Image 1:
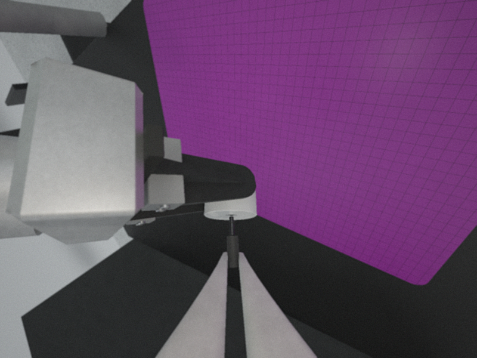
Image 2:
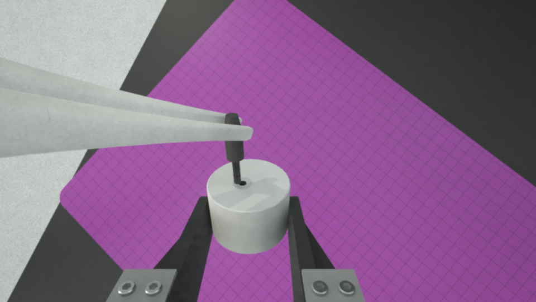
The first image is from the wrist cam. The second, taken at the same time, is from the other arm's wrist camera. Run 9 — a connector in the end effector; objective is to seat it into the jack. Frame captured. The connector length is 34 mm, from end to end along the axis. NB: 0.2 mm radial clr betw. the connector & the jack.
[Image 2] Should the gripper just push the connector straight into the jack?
Not yet. Swing the connector's rear end 3° nearer to the camera, pivoting on its tip. Move the connector 2.3 mm to the right and 1.3 mm further from the camera. Then guide it straight in.
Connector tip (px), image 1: (231, 216)
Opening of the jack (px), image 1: (231, 215)
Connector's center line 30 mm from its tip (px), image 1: (233, 260)
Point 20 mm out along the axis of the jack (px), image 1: (231, 242)
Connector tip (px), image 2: (237, 182)
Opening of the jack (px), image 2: (242, 183)
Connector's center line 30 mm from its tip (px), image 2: (232, 125)
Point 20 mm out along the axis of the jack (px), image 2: (240, 147)
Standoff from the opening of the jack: 1.5 mm
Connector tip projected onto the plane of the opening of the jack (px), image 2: (237, 185)
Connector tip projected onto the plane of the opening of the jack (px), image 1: (231, 214)
